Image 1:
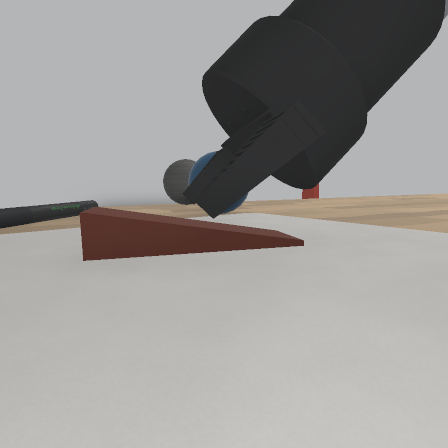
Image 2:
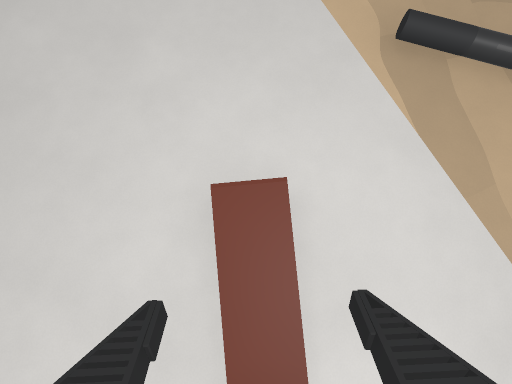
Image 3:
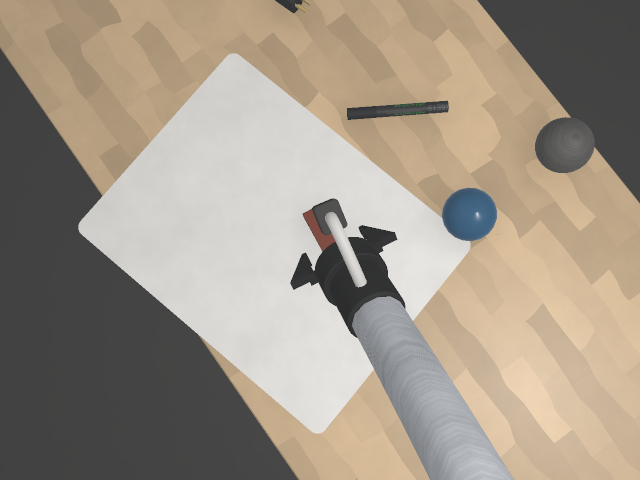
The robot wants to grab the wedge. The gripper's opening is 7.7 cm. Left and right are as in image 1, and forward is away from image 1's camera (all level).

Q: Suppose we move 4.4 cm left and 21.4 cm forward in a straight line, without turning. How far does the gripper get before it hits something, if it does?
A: About 7.3 cm
